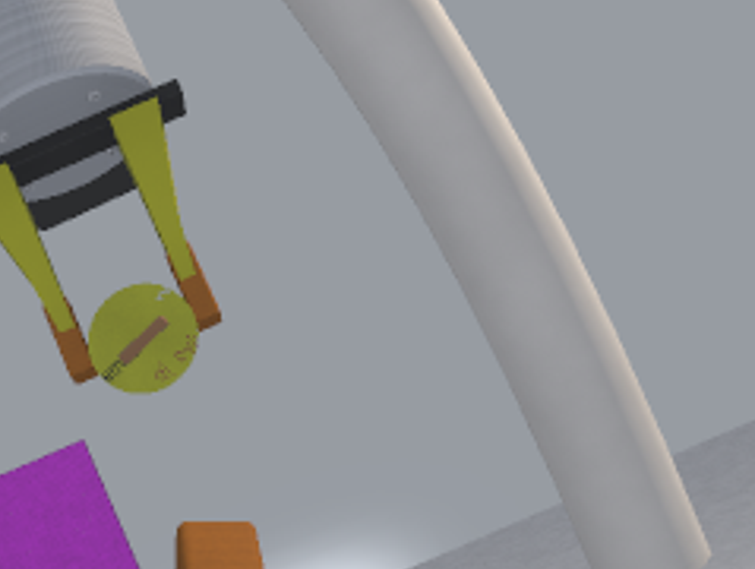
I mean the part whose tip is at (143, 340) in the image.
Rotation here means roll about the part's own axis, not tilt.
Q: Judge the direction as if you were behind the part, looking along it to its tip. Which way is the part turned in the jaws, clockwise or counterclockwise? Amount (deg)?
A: 20° clockwise
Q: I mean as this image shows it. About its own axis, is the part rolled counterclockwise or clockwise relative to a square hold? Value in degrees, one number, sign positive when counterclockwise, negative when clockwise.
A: +20
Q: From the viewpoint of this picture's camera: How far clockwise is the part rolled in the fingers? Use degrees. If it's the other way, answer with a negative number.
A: -20
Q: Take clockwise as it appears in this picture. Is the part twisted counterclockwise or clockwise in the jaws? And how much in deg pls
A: 20° counterclockwise
